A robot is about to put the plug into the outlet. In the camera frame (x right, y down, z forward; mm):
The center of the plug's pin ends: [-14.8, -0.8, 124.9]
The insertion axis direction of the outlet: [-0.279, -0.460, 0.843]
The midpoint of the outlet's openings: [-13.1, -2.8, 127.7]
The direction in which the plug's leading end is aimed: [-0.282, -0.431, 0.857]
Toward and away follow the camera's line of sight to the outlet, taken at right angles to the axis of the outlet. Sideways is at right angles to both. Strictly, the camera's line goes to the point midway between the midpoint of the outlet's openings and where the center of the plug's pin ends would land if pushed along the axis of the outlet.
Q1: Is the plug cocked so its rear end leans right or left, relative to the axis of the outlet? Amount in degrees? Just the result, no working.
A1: right, 0.8°

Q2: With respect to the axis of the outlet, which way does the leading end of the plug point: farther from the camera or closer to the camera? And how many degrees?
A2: farther, 1.7°

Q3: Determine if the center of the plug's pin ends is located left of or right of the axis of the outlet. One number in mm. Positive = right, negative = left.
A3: -2.5
